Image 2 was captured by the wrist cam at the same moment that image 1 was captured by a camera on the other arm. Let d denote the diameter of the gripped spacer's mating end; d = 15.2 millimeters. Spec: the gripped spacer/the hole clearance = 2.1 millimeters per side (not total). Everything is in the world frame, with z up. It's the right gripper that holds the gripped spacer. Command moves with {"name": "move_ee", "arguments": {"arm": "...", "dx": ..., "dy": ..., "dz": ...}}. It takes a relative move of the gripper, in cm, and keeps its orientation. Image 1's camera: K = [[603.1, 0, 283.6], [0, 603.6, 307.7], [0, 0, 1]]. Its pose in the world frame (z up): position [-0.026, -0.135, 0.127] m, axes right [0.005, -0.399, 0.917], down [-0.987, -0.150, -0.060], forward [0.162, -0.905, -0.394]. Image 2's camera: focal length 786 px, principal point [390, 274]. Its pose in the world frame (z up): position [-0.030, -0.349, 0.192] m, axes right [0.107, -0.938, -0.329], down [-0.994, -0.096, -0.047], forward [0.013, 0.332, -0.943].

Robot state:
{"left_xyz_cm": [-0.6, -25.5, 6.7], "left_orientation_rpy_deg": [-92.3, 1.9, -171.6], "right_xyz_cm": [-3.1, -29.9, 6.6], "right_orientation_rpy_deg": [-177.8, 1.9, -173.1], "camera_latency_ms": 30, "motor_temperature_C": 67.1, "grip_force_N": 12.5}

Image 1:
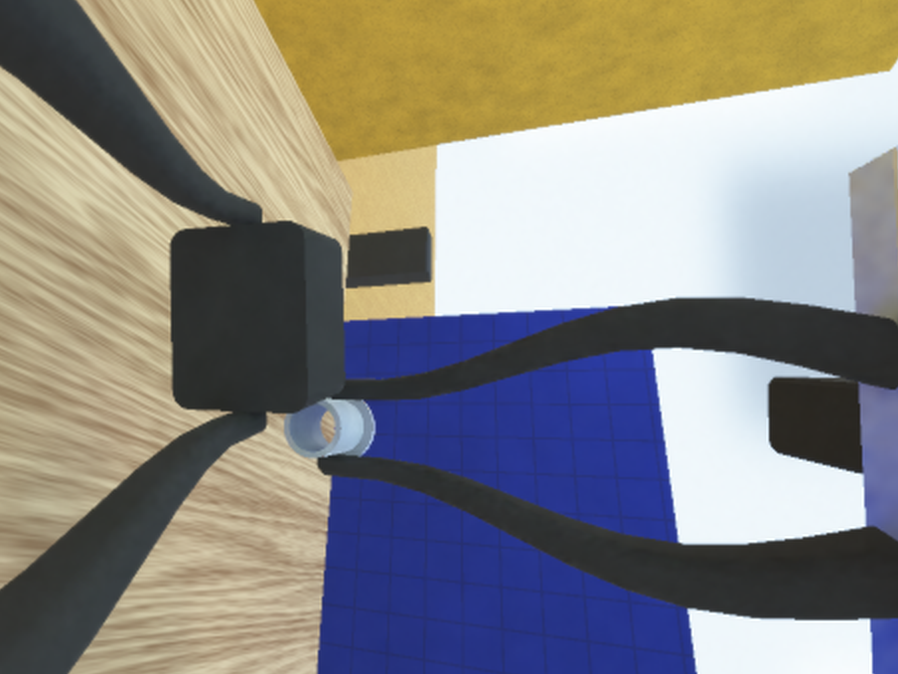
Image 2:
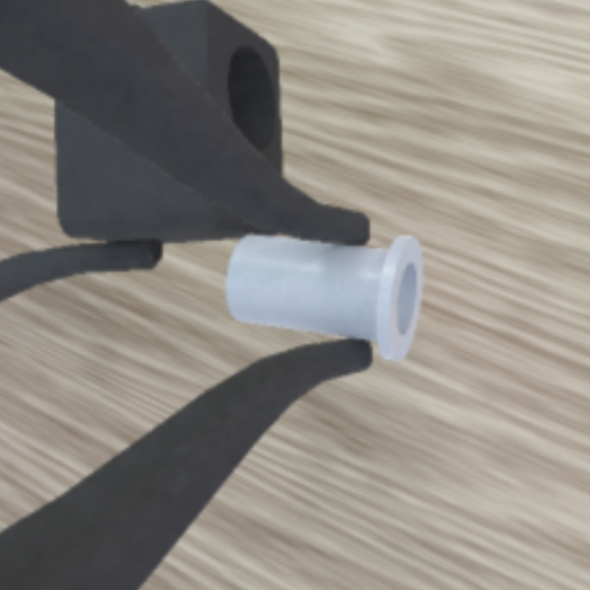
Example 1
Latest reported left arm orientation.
[-92.3, 1.9, -171.6]
